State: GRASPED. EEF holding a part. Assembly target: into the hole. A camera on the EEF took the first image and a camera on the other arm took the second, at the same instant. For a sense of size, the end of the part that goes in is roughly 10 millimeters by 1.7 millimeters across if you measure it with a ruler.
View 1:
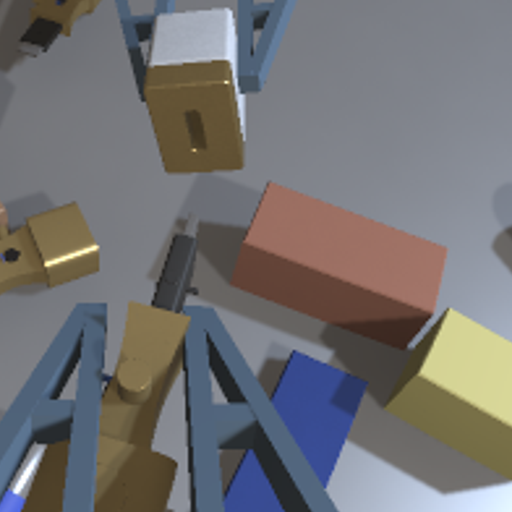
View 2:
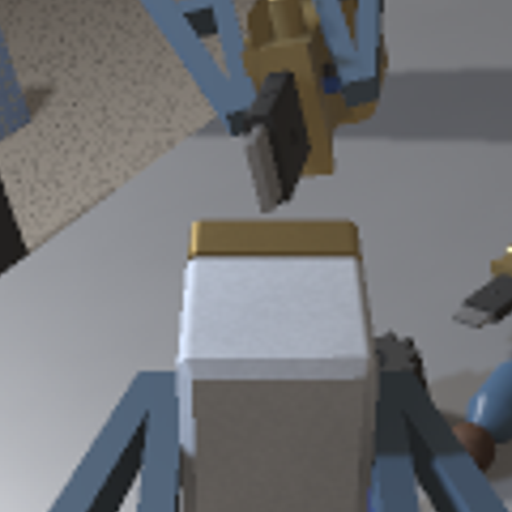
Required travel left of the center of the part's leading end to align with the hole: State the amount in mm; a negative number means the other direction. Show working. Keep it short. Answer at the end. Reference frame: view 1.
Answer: Tip at (192, 229), hole at (195, 131)
Gap along the axis ≈ 27.1 mm
Pushed straight in, it lands at (200, 120)
Its miss has a component of 4.1 px right
Scale that way ≈ 5.01 px/mm
Offset = 4.1 / 5.01 = 0.8 mm
Final answer: +0.8
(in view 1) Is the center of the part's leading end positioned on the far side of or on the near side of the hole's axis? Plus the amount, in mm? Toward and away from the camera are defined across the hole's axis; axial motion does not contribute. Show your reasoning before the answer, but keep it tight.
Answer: View 1: tip at (192, 229), hole at (195, 131)
View 2: tip at (258, 179), hole at (273, 321)
Let g be the gap along the axis, d the offset away from view 1's camera, and s the offset to the right in view 1
s ≈ 0.8 mm
In view 1 it looks 16.8 mm out along the axis: 0.71 g + 0.71 d = 16.8
In view 2 it looks 17.8 mm out along the axis: 0.56 g - 0.81 d - 0.15 s = 17.8
Solving: g = 27.1 mm, d = -3.4 mm
Final answer: 3.4 mm to the near side
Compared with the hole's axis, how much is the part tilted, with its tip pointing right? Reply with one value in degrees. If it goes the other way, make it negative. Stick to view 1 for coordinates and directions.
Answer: +11
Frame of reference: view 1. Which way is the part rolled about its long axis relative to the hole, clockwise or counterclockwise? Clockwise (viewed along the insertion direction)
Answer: clockwise
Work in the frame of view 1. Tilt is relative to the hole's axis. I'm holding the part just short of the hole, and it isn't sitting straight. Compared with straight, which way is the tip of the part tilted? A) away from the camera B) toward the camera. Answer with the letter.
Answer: B
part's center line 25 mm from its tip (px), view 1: (151, 357)
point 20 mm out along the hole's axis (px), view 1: (189, 209)
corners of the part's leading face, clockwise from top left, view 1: (189, 212), (198, 215), (194, 244), (186, 242)
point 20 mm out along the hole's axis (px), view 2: (271, 228)
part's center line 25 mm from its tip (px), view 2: (293, 104)
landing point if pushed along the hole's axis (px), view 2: (259, 298)
